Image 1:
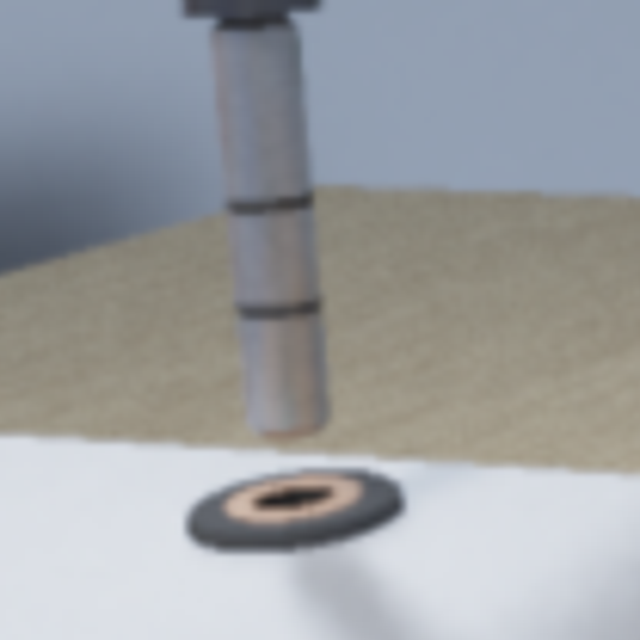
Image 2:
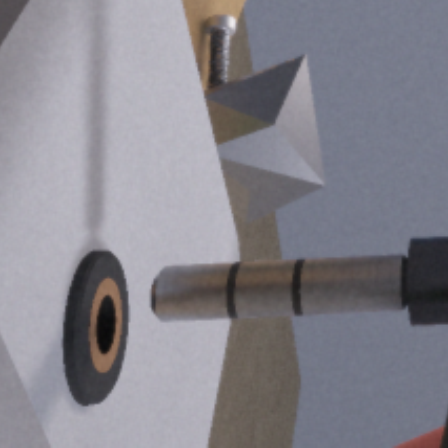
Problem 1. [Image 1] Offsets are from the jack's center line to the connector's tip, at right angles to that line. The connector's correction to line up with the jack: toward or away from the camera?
Away
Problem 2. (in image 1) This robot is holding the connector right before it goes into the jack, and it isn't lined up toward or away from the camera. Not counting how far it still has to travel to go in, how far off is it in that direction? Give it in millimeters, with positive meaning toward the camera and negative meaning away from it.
+2.8 mm
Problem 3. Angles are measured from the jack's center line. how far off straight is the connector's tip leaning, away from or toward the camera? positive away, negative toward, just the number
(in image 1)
-3°
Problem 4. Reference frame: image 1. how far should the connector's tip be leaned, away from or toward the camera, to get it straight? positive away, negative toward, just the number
+3°
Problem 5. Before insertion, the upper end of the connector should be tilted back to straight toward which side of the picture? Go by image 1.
Left
